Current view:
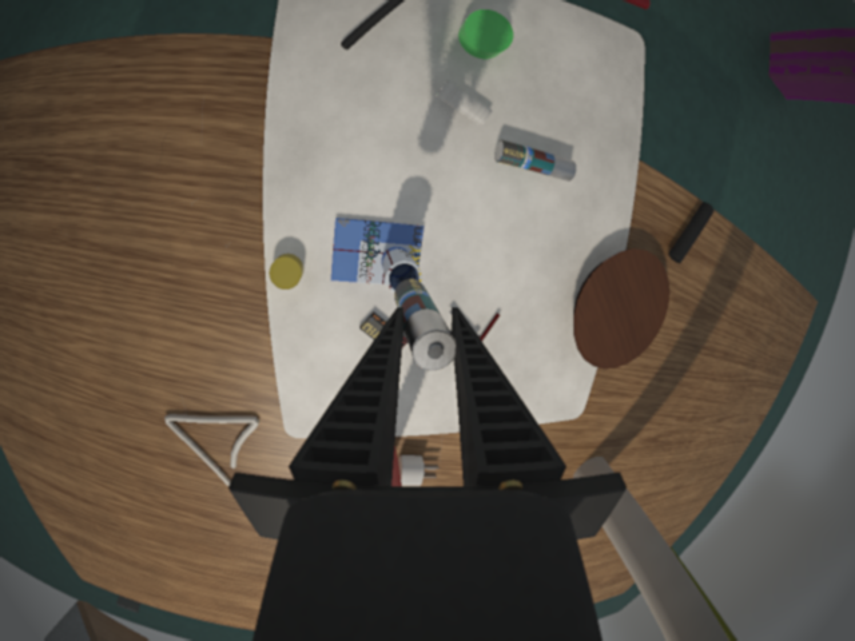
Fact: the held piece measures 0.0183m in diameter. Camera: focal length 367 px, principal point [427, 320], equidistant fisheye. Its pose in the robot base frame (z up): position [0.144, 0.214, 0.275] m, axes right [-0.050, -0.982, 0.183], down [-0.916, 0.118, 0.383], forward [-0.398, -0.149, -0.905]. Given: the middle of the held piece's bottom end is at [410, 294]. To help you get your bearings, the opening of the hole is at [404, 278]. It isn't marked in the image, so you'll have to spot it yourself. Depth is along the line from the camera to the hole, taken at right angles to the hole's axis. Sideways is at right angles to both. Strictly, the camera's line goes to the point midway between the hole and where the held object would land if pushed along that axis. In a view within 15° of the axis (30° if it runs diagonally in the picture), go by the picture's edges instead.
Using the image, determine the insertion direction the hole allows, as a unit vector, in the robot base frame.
[0.00, 0.00, -1.00]

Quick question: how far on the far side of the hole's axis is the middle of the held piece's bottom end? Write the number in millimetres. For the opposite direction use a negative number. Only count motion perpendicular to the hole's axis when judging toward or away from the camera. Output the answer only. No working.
-1

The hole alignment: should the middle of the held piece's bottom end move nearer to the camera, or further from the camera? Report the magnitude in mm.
1 mm further

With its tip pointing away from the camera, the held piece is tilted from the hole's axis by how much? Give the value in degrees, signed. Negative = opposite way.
-1

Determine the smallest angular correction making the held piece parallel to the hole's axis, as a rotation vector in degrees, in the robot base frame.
[0, 1, 0]
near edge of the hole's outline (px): [398, 264]
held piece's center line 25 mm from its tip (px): [418, 312]
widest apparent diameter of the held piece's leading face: 33 px
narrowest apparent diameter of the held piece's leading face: 31 px
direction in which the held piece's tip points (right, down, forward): [-0.19, -0.40, 0.90]
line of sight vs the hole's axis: 18°
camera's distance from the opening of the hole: 23.4 cm

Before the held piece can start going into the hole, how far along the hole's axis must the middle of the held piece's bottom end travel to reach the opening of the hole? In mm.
Unclear at this size: probably 21 to 46 mm. A closer look would settle it.
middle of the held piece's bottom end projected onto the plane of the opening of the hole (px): [402, 277]
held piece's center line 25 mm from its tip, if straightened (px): [417, 311]
